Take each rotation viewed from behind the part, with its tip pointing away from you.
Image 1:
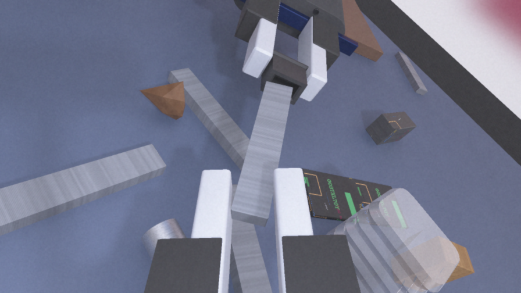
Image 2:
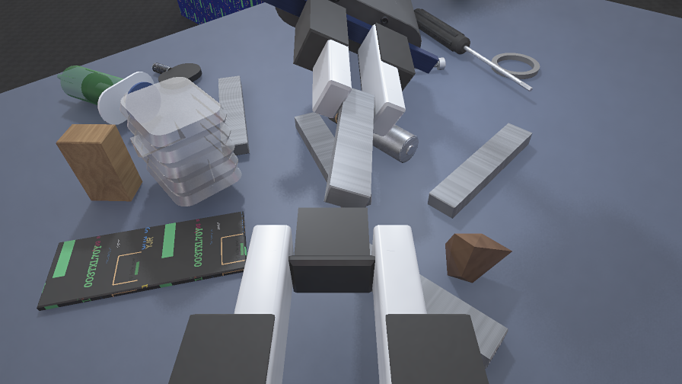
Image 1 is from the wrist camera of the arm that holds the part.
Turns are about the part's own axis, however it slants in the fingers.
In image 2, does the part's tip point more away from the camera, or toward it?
Toward

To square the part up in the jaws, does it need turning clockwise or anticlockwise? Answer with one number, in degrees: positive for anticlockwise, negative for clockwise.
9.3

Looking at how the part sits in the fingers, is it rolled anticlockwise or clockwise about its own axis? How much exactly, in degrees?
9.3° clockwise
